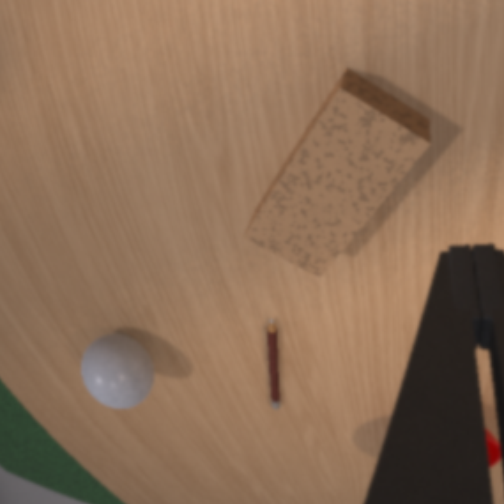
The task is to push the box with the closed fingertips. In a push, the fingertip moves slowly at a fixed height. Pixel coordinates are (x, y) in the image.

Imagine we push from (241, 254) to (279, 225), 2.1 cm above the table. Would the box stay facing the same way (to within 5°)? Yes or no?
Yes

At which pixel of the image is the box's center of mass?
(331, 181)

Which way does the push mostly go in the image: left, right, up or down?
right
